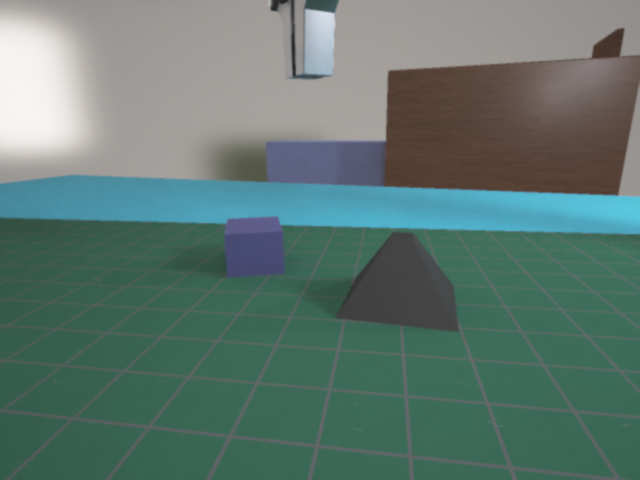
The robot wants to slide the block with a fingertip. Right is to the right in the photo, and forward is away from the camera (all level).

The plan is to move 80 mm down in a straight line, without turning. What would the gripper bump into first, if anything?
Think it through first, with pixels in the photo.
Path of the gripper's tip: (308, 76) to (311, 214)
Height above the table: 118 mm to 38 mm
Nothing is in the way.
Answer: Nothing
